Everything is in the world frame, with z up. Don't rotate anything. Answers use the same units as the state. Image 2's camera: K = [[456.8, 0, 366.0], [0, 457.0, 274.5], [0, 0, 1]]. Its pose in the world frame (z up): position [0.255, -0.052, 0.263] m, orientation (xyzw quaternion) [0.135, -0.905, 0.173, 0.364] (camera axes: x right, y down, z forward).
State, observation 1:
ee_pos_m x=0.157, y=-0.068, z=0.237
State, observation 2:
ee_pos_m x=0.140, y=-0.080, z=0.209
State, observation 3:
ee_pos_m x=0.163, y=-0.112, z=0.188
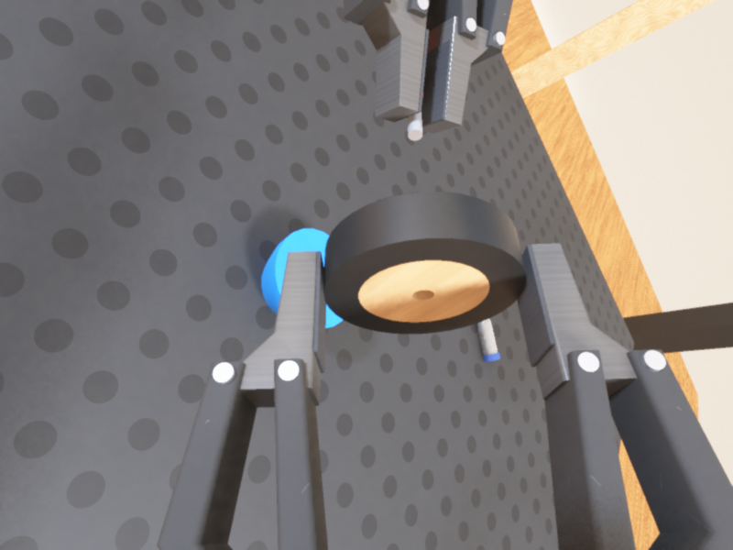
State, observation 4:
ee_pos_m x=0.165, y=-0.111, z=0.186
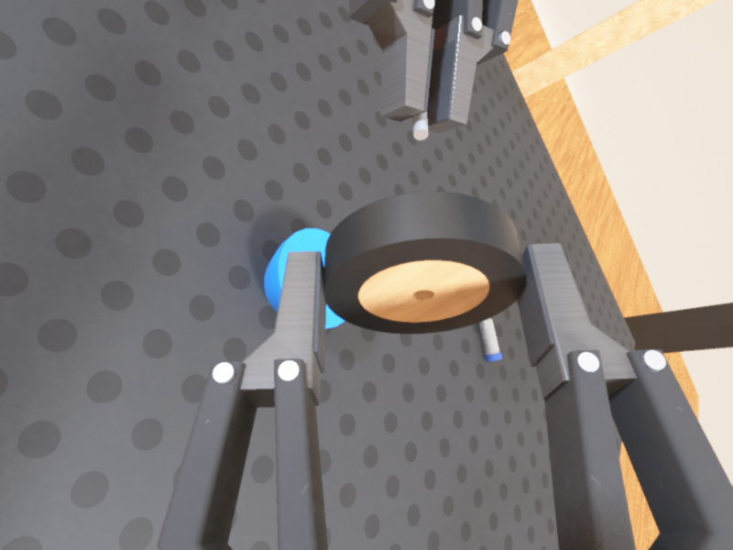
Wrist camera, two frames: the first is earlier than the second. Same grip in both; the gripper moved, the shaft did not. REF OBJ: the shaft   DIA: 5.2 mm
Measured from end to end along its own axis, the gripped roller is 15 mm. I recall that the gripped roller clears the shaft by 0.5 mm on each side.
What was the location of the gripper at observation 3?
x=0.163, y=-0.112, z=0.188

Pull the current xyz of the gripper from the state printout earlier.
x=0.165, y=-0.111, z=0.186
